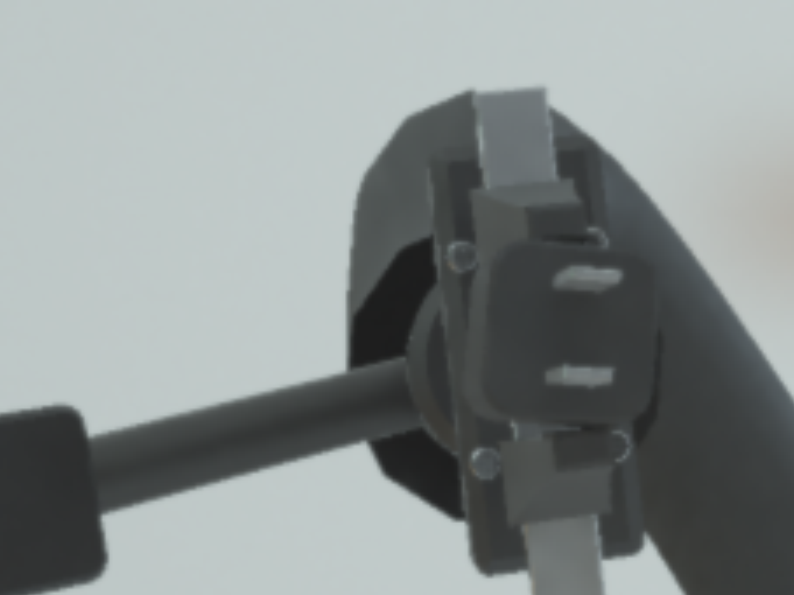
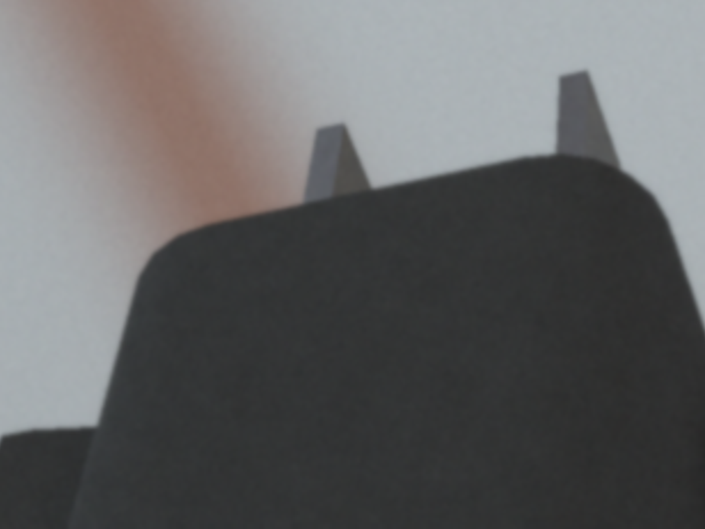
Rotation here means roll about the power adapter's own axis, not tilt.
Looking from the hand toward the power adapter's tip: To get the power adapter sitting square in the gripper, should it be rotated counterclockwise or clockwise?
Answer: Clockwise
